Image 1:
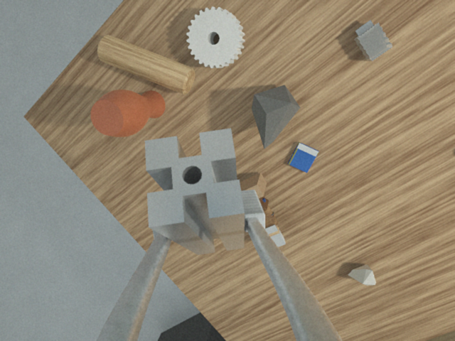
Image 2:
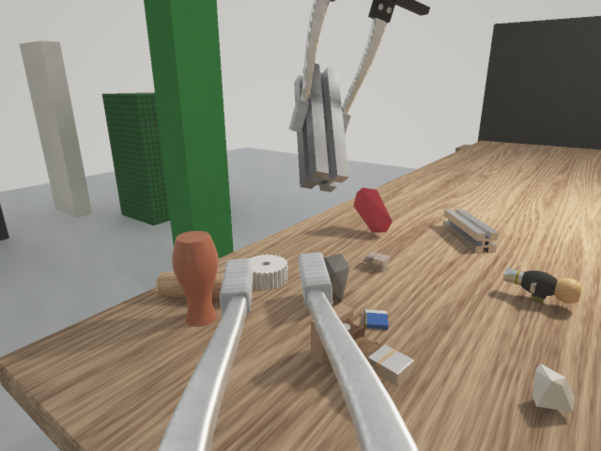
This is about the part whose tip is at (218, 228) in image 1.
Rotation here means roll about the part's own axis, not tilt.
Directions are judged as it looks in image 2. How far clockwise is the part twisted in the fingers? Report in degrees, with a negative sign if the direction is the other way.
2
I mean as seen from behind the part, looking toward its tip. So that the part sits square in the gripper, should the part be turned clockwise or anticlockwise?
Clockwise
